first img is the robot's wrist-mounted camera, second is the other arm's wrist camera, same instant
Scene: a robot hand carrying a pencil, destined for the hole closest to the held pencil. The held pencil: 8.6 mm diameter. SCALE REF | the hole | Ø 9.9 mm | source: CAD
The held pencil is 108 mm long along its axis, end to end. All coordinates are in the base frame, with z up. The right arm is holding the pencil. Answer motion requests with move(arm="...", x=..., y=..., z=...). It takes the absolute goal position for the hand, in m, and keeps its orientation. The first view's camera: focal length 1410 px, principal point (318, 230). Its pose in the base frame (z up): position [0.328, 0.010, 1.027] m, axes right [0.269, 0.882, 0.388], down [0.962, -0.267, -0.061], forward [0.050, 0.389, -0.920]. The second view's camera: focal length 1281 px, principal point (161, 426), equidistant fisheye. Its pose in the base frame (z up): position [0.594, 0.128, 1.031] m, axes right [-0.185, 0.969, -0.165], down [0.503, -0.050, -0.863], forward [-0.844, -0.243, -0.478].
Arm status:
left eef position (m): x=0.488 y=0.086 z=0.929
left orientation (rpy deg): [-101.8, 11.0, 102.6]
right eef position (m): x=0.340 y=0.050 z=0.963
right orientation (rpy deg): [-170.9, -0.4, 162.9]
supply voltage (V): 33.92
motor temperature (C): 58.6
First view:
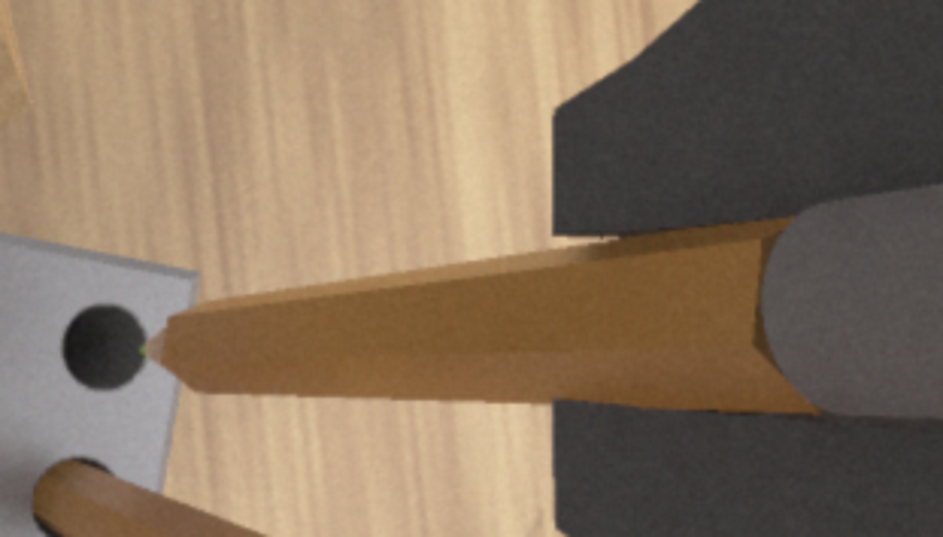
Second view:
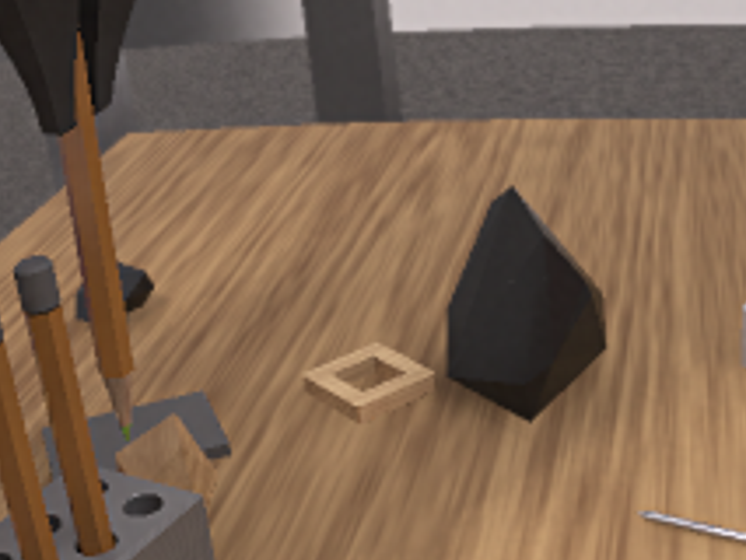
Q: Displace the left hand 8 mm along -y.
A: move(arm="left", x=0.488, y=0.078, z=0.929)
